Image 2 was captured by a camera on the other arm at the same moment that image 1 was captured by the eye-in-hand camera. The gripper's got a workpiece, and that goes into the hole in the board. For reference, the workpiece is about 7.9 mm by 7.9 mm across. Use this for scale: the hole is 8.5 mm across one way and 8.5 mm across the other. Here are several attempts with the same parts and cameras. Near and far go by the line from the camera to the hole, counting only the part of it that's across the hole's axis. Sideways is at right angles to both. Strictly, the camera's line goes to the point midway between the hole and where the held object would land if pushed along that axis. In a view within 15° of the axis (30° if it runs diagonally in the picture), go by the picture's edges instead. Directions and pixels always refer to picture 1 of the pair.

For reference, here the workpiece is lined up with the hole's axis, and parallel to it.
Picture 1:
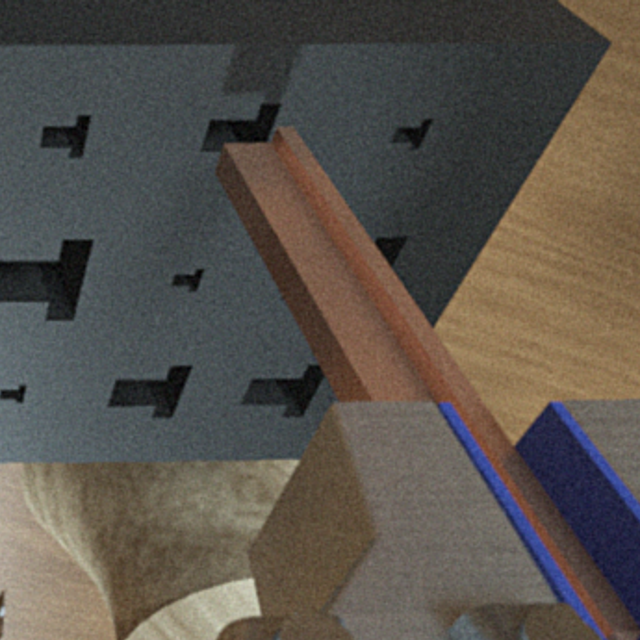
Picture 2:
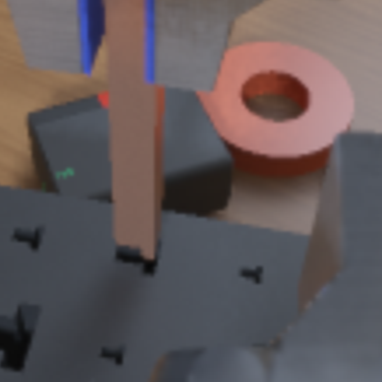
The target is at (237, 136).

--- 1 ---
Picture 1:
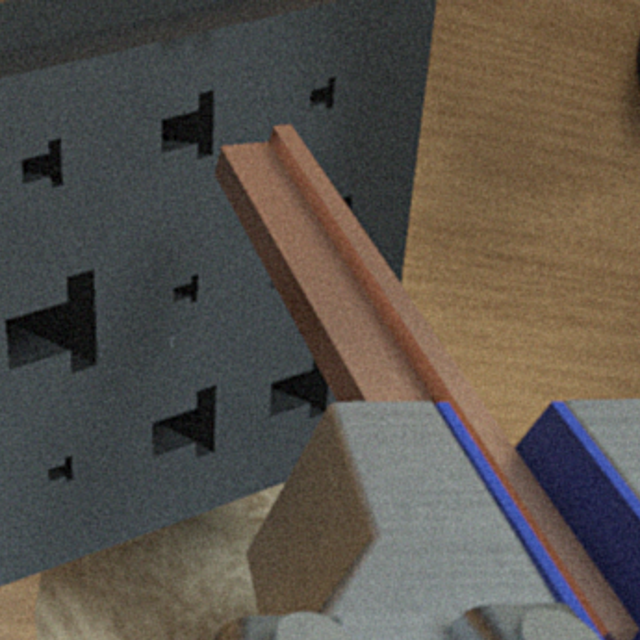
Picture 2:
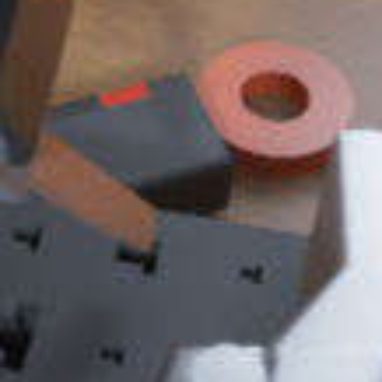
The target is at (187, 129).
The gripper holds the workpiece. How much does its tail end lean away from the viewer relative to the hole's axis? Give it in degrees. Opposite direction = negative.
-16.1
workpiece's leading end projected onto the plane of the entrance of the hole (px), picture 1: (188, 148)
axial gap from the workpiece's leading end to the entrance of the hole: 11.4 mm

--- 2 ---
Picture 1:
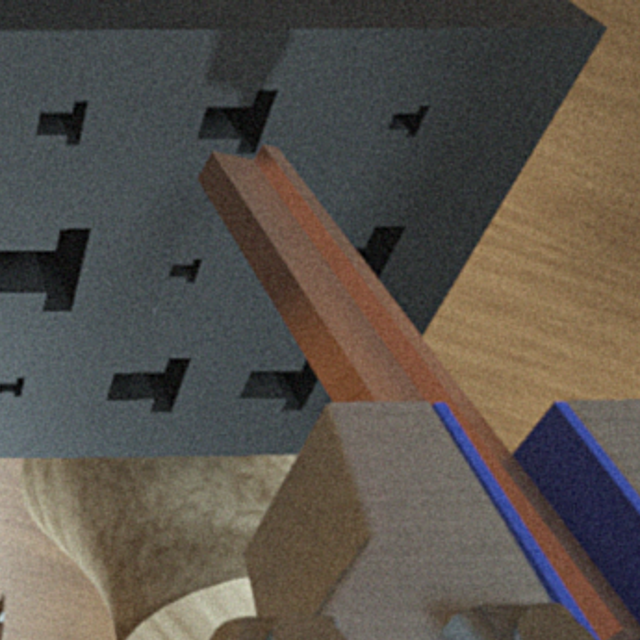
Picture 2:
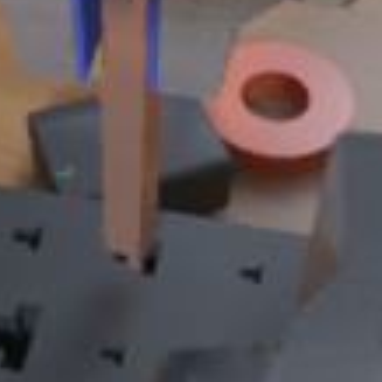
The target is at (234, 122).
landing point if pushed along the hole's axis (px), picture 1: (217, 145)
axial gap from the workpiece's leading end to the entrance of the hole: 6.1 mm

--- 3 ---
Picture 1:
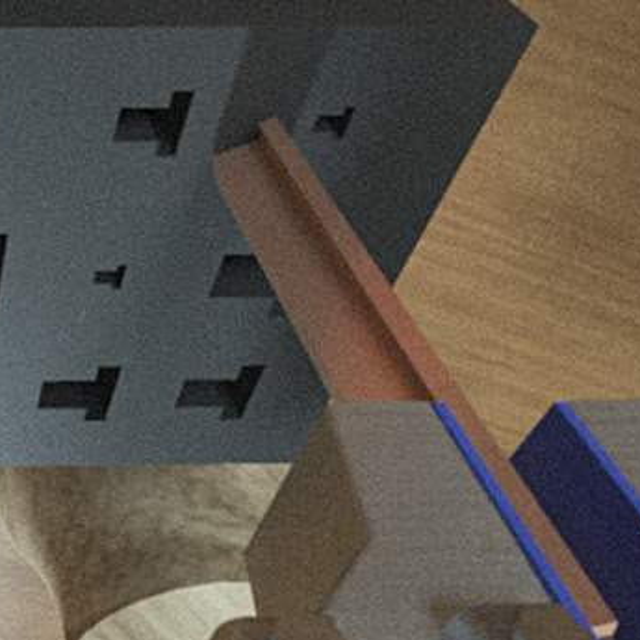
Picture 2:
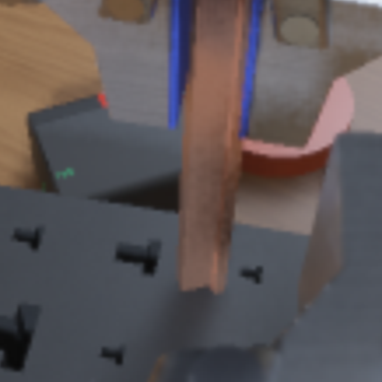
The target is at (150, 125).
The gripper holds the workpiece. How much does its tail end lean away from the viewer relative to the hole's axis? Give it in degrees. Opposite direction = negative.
0.0
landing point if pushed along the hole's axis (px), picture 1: (243, 153)
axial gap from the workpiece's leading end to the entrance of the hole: 0.5 mm

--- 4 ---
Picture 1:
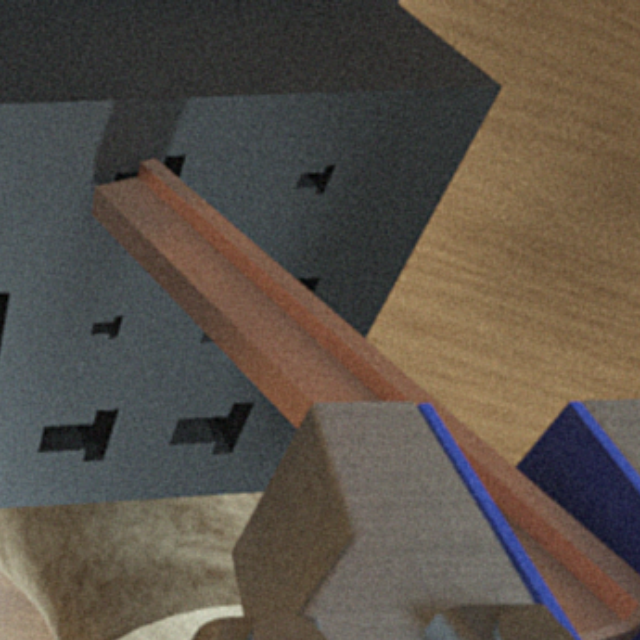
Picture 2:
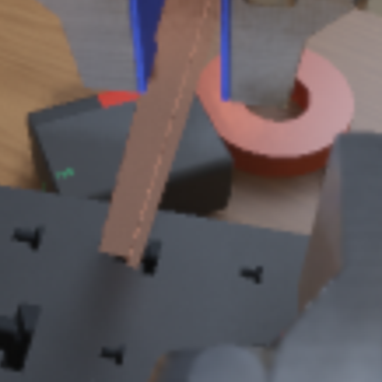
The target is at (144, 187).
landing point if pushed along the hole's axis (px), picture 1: (117, 188)
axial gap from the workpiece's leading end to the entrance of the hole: 0.9 mm

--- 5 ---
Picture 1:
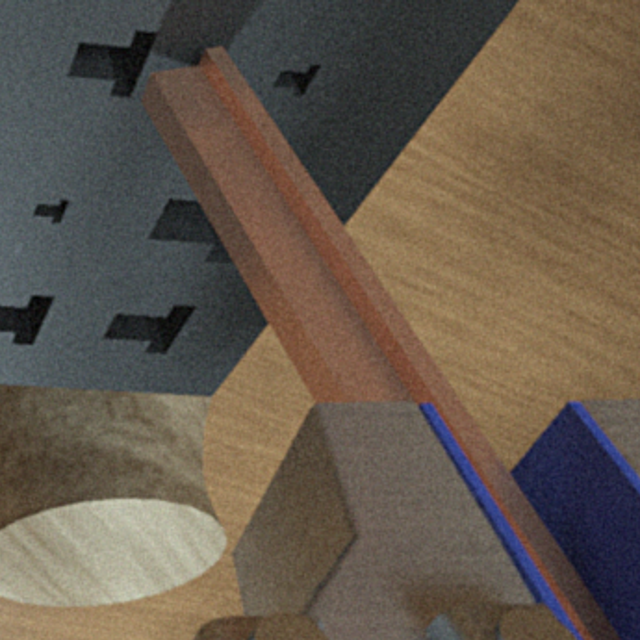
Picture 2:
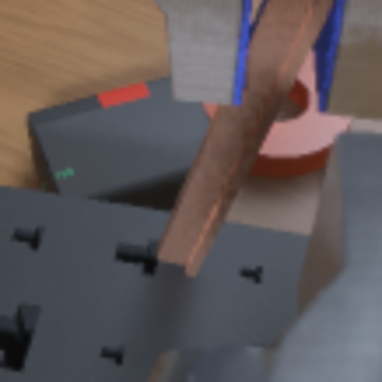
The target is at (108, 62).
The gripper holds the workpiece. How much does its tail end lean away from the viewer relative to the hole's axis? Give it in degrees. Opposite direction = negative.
6.3
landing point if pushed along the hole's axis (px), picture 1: (173, 69)
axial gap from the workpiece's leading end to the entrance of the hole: 1.7 mm
